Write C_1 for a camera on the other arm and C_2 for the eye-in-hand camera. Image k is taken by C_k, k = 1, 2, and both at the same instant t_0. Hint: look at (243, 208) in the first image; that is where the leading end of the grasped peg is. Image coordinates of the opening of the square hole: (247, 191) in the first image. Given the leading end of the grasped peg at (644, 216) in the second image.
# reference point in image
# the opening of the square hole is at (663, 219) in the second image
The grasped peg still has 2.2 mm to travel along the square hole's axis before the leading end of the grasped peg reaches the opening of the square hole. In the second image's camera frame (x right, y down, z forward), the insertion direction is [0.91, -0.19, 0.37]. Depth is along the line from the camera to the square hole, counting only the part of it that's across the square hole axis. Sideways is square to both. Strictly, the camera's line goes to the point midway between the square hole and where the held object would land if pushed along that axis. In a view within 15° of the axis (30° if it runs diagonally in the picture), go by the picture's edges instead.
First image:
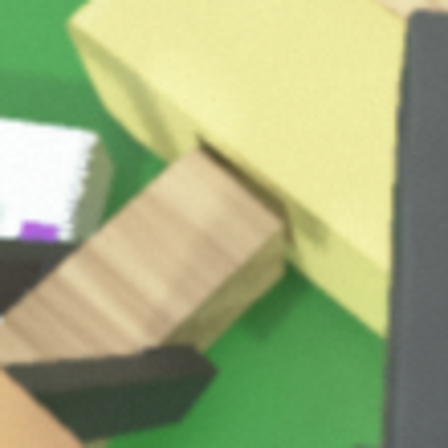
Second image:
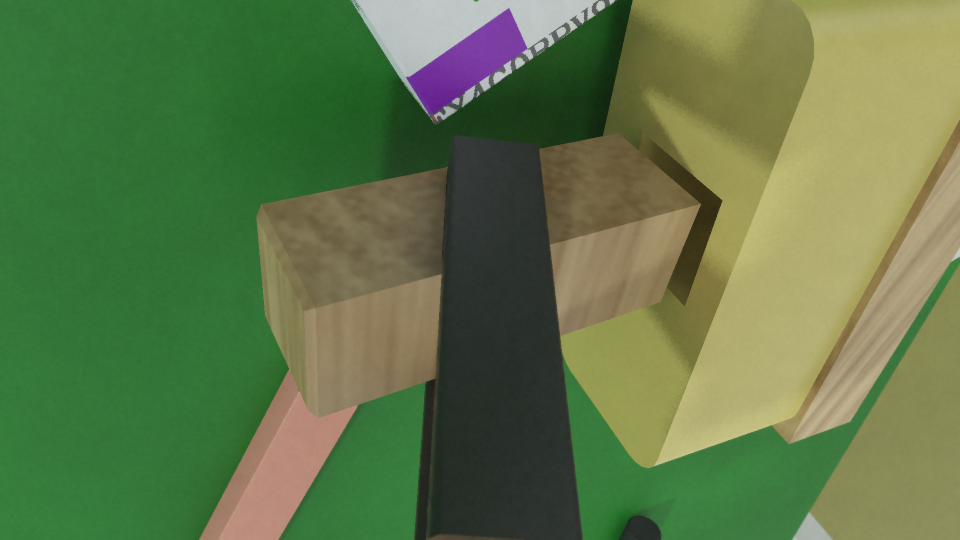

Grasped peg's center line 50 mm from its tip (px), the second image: (389, 285)
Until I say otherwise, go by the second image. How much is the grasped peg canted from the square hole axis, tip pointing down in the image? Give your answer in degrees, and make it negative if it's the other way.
-3
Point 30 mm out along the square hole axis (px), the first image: (134, 308)
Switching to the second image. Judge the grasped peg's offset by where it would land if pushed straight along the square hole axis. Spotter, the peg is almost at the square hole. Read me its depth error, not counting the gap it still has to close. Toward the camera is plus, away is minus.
-2.5 mm
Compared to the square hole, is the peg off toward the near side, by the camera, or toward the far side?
Toward the far side, 2.5 mm.
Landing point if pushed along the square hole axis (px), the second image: (654, 214)
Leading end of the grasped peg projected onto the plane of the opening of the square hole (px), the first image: (251, 200)
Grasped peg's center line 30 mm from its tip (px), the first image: (127, 317)
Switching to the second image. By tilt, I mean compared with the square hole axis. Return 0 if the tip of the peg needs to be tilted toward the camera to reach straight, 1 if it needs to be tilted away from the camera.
0
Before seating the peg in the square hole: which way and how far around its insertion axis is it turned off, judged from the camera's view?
clockwise 4°
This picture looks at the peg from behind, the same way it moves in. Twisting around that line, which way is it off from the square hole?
Clockwise.
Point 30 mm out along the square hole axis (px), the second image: (513, 249)
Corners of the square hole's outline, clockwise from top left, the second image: (643, 133), (722, 200), (684, 306), (617, 234)
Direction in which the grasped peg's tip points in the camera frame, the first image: [0.65, -0.69, 0.32]
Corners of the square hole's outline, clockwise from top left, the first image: (191, 128), (285, 202), (298, 251), (212, 182)
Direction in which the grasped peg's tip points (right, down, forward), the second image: [0.87, -0.24, 0.44]
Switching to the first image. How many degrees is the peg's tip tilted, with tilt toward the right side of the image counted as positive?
3°
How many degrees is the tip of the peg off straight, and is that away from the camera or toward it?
5°, away from the camera
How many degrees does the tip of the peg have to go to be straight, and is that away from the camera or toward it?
5°, toward the camera
